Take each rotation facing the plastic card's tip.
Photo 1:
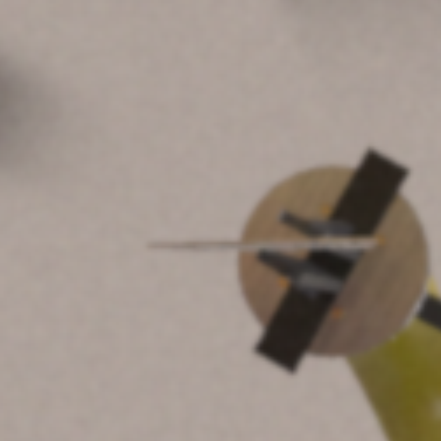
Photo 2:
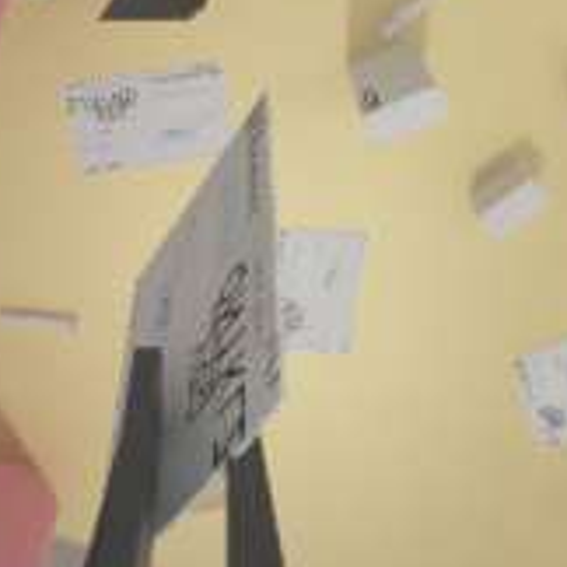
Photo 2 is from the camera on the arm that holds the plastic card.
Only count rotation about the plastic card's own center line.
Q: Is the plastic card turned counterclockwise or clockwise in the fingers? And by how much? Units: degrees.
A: 31 deg counterclockwise

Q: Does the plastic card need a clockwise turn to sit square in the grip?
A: yes
